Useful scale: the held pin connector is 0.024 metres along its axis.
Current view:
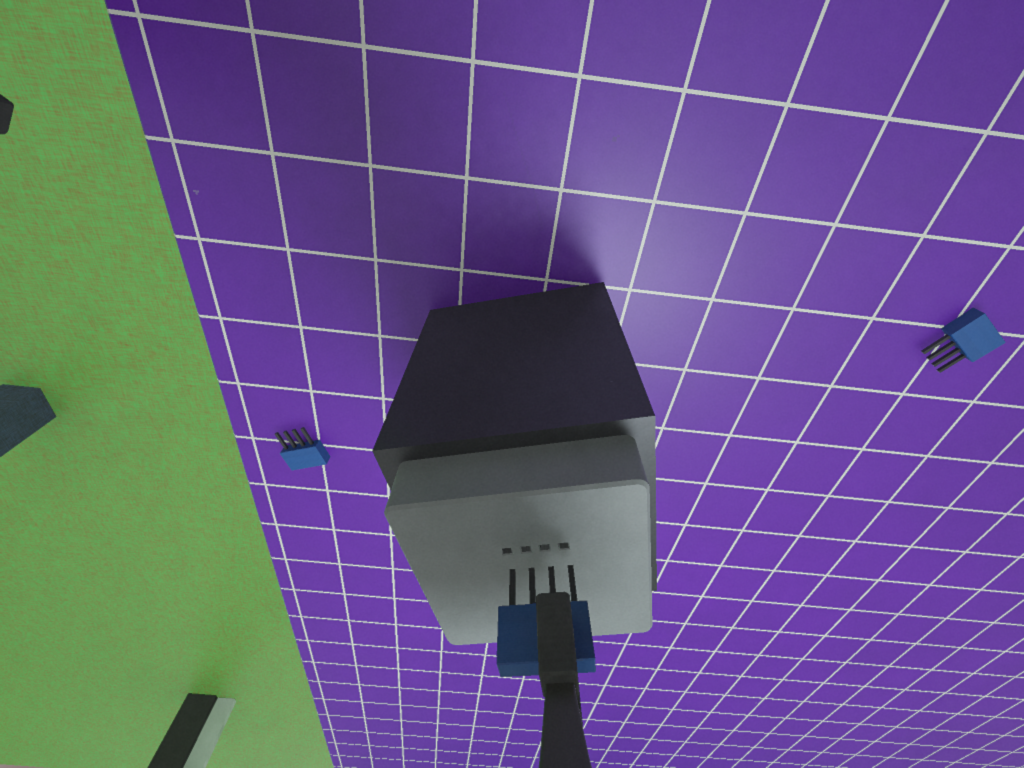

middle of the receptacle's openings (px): (535, 549)
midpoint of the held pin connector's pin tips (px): (541, 568)
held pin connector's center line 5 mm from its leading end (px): (542, 586)
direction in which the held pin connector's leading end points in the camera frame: [0.01, -0.56, 0.83]
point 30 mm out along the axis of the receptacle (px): (537, 671)
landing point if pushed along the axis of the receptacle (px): (541, 557)
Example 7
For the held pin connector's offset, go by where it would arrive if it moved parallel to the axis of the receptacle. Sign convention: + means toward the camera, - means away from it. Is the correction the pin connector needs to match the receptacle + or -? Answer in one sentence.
The correction is +.
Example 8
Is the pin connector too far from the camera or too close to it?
Too far from the camera, by 3.6 mm.
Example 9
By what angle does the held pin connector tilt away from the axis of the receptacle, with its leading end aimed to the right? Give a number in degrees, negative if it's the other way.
-1
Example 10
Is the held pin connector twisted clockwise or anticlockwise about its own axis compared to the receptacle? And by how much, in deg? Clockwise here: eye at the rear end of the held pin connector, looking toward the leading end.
clockwise, 3°
